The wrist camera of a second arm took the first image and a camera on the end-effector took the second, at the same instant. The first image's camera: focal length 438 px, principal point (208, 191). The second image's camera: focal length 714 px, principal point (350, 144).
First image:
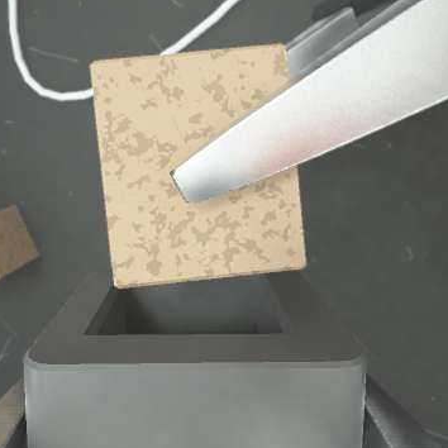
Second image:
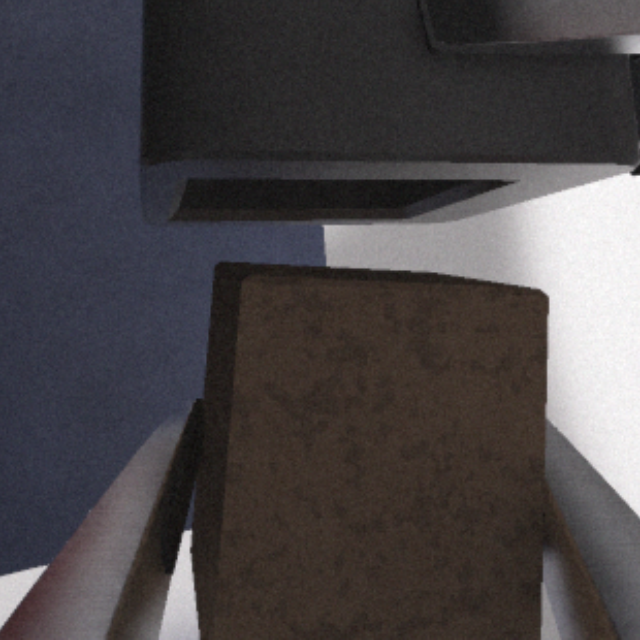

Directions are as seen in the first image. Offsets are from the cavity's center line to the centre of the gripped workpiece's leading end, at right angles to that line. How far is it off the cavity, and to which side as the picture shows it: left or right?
4.5 mm to the right
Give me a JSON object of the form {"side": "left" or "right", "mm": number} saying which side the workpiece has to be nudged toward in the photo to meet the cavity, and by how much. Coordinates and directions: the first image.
{"side": "left", "mm": 4.5}
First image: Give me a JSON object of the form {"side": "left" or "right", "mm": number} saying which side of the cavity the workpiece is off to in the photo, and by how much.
{"side": "right", "mm": 4.5}
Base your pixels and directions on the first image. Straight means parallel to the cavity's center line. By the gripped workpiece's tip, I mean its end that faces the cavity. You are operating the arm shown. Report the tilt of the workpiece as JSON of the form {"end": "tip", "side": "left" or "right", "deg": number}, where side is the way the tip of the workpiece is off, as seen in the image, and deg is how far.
{"end": "tip", "side": "right", "deg": 6}
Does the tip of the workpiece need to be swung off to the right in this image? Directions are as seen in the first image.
No.
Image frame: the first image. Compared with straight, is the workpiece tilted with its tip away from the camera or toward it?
It's tilted with its tip toward the camera.
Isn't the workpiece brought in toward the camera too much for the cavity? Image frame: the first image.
Yes
